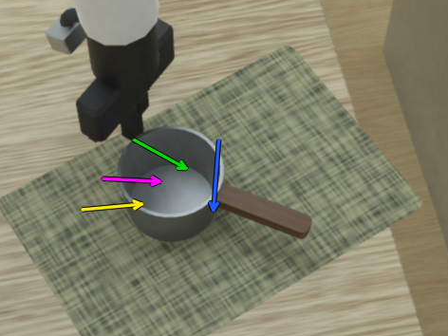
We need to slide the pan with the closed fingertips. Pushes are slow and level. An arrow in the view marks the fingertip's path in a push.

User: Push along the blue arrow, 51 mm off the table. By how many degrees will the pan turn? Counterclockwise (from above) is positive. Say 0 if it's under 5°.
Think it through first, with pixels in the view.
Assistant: The push goes from (218, 140) to (213, 210).
In the view, it goes mostly down.
The center of mass is at (177, 191). Projected to the push's height, it's at (176, 180).
The push's line passes right of the center of mass.
Pushing down, right of the center of mass, turns it clockwise.
Answer: -40
